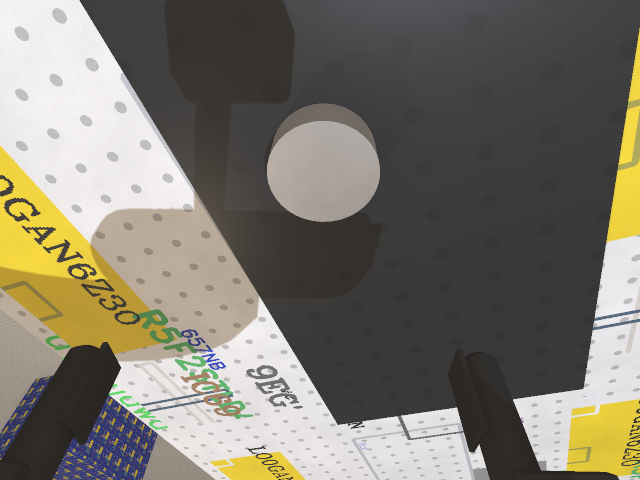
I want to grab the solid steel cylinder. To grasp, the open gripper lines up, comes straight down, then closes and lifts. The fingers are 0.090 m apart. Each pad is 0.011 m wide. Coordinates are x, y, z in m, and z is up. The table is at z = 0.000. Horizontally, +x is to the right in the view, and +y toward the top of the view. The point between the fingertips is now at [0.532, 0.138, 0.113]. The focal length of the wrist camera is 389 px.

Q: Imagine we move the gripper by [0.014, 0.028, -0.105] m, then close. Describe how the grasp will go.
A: It slips out as the fingers close.

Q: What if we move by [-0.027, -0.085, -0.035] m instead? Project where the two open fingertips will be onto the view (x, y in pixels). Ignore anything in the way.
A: [149, 398] and [338, 402]

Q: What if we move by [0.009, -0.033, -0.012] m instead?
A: [189, 383] and [449, 387]

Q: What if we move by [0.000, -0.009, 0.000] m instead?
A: [125, 373] and [445, 379]

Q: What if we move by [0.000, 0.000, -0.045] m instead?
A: [169, 247] and [420, 251]
